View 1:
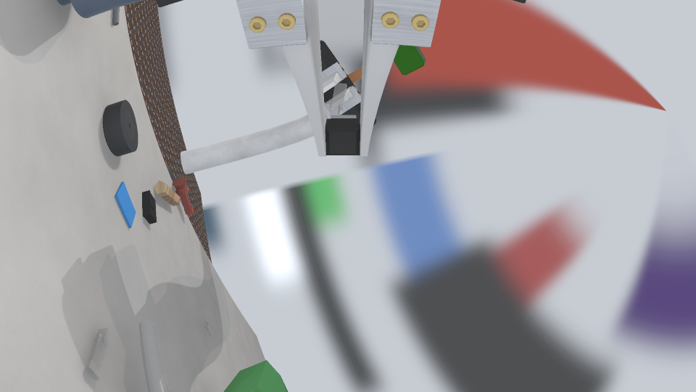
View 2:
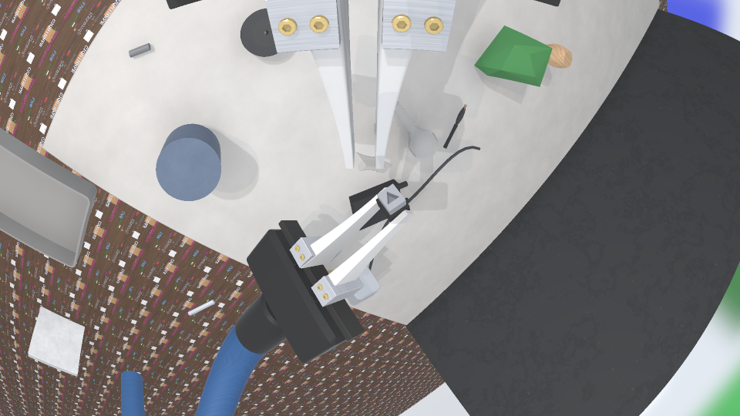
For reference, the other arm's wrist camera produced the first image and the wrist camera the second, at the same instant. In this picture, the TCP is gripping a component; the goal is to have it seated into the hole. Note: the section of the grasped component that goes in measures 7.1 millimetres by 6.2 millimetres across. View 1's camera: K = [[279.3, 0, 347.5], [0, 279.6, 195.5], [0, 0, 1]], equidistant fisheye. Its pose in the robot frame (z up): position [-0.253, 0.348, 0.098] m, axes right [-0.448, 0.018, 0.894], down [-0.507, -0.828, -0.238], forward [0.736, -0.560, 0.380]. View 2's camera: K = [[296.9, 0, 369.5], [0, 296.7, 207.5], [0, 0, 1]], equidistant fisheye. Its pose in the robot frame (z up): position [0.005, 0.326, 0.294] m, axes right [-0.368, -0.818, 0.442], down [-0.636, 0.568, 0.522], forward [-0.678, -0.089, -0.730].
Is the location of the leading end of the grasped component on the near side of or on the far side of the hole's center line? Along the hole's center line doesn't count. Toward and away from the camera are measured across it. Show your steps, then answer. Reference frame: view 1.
View 1: tip at (334, 115), hole at (343, 125)
View 2: tip at (386, 166), hole at (391, 197)
Let g be the gap along the axis, d the offset away from view 1's camera, and s the offset to the right in view 1
s ≈ -5.6 mm
In view 1 it looks 6.0 mm out along the axis: 0.36 g - 0.93 d - 0.05 s = 6.0
In view 2 it looks 17.0 mm out along the axis: 0.36 g + 0.43 d - 0.83 s = 17.0
Solving: g = 28.5 mm, d = 4.9 mm
=> Far side
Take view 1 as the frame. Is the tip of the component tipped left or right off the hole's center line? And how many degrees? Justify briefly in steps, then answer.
Tip at (334, 115)
30 mm back along its center line: (340, 86)
If it were straight, that would be at (336, 103)
The difference has a component of 2.4 px right
At about 1.36 px/mm, that's 2.4 / 1.36 = 1.8 mm
Its rear end leans asin(1.8 / 30) = 3° that way, so its tip points left
=> Left, 3 degrees
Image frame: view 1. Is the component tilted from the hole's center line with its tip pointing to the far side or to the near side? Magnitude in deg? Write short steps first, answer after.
Tip at (334, 115)
30 mm back along its center line: (340, 86)
If it were straight, that would be at (336, 103)
The difference has a component of 18.2 px to the near side
At about 1.28 px/mm, that's 18.2 / 1.28 = 14.2 mm
Its rear end leans asin(14.2 / 30) = 28° that way, so its tip points to the far side
=> Far side, 28 degrees
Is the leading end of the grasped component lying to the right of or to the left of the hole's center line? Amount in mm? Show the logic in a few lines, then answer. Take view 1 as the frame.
Tip at (334, 115), hole at (343, 125)
Gap along the axis ≈ 28.4 mm
Pushed straight in, it lands at (332, 132)
Its miss has a component of 10.0 px left
Scale that way ≈ 1.78 px/mm
Offset = 10.0 / 1.78 = 5.6 mm
=> Left, 5.6 mm
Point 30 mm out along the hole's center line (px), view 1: (344, 109)
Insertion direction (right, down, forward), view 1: [0.00, 0.58, -0.81]
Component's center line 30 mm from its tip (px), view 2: (359, 161)
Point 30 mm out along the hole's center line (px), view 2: (386, 177)
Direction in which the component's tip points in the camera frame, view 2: [0.46, -0.06, 0.89]
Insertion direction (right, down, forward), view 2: [0.15, 0.32, 0.93]
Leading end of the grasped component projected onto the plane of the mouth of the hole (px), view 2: (391, 186)
